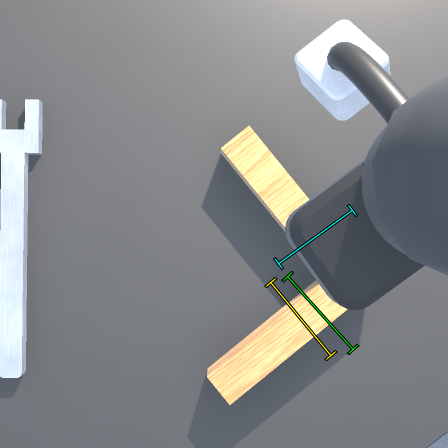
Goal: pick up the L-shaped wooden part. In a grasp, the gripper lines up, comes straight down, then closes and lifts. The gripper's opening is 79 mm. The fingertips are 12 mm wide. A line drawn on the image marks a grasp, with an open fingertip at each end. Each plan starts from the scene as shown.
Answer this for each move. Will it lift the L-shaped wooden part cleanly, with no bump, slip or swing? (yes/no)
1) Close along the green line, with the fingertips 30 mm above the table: yes
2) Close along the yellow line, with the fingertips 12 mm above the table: yes
